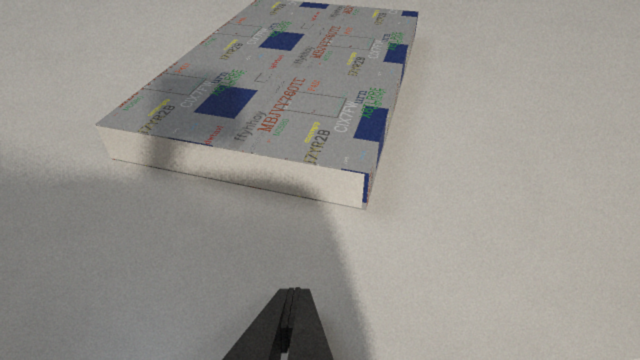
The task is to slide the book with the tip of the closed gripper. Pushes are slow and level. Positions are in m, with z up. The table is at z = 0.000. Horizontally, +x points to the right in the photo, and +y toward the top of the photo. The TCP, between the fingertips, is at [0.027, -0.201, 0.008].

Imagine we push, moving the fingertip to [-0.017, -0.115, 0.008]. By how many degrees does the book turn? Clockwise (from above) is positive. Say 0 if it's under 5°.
8

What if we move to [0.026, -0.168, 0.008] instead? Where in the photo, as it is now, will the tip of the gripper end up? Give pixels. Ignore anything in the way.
[296, 225]
